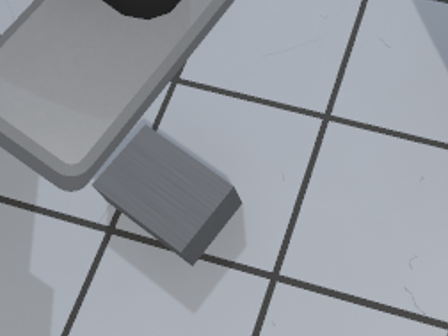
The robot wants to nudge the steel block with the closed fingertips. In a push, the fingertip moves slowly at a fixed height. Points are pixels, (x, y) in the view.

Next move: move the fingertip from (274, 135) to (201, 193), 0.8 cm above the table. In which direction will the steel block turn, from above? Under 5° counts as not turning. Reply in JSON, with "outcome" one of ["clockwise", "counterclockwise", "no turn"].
{"outcome": "clockwise"}

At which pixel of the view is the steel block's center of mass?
(168, 194)

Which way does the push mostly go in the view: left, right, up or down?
left
